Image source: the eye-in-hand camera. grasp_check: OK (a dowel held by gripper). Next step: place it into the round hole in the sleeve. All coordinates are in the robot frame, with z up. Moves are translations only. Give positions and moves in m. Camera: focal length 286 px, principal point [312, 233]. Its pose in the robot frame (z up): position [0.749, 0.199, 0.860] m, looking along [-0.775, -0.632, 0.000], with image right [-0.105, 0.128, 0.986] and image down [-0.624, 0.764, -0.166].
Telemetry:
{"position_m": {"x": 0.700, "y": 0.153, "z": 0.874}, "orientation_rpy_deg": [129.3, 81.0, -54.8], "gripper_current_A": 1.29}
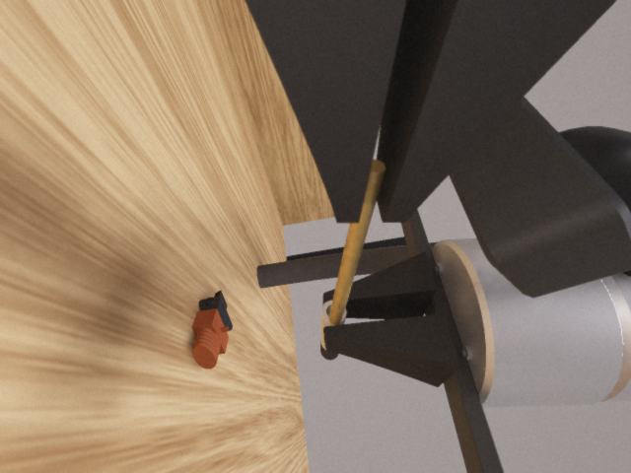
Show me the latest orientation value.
[129.3, 81.0, -54.8]
